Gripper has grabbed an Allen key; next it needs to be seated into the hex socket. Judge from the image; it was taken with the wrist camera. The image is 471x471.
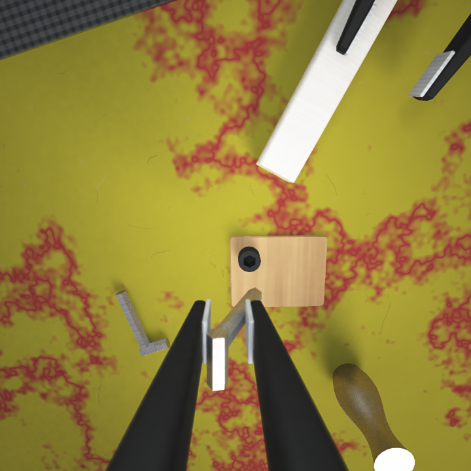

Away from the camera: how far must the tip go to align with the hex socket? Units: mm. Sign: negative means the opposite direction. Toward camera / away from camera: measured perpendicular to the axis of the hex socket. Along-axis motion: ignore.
-4.9
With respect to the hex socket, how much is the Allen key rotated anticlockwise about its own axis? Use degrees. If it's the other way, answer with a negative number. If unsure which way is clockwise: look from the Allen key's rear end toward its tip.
-2
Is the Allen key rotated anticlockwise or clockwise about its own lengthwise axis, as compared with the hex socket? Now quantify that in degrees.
Clockwise, 2°
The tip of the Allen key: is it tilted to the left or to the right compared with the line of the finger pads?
Right
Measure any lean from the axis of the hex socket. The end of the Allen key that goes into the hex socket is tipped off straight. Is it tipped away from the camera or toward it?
away
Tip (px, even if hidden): (255, 294)
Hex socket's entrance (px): (249, 261)
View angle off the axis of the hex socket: 17°
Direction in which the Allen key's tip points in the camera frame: [0.34, -0.20, 0.92]
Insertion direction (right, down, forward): [0.00, -0.22, 0.98]
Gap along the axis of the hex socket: 41.5 mm
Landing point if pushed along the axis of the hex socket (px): (251, 268)
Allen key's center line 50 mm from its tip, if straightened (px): (263, 353)
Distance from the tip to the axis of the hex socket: 5.0 mm
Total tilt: 20°
